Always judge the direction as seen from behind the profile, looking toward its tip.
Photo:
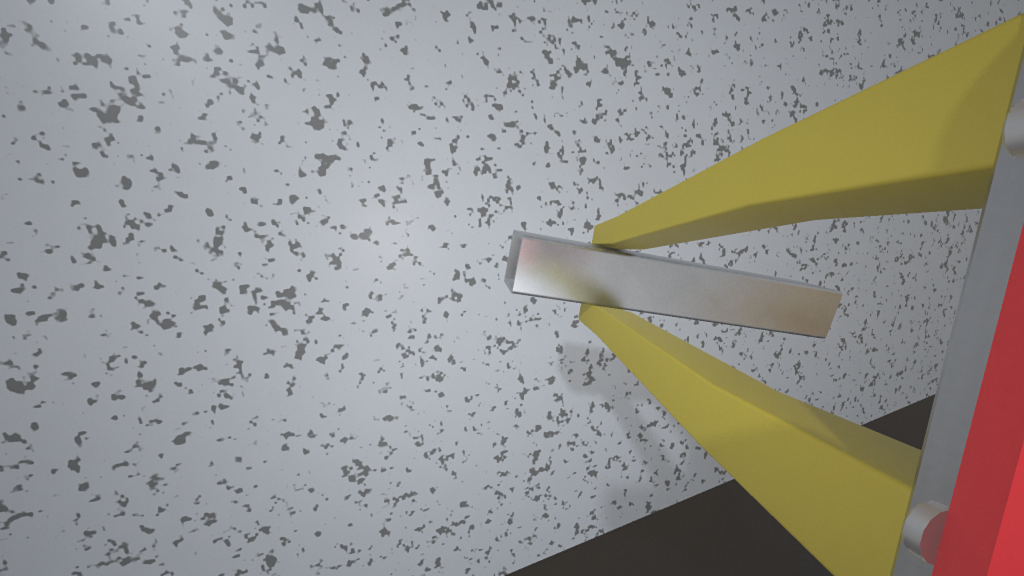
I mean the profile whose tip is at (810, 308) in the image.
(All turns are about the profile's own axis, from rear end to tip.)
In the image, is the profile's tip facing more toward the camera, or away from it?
Away
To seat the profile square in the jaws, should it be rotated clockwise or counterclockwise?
Counterclockwise
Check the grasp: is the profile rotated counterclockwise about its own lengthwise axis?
No
